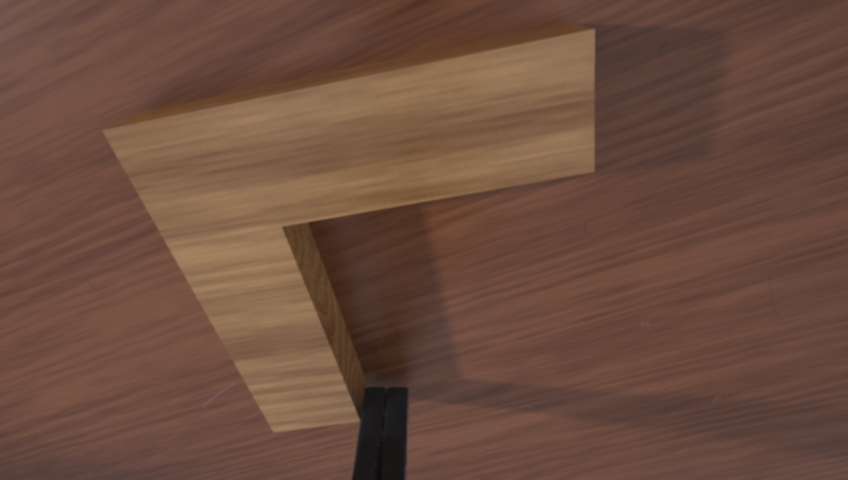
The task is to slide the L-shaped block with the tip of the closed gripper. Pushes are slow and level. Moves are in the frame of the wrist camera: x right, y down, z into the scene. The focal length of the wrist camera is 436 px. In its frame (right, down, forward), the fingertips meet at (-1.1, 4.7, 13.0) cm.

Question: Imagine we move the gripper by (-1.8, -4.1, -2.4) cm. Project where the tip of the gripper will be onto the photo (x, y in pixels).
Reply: (303, 264)

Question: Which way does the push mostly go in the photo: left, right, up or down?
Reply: up

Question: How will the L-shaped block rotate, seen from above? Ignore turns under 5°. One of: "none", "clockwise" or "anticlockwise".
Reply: clockwise

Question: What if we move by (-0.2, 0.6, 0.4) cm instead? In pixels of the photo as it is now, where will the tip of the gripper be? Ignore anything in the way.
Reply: (381, 410)

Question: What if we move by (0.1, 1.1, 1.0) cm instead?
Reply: (394, 420)
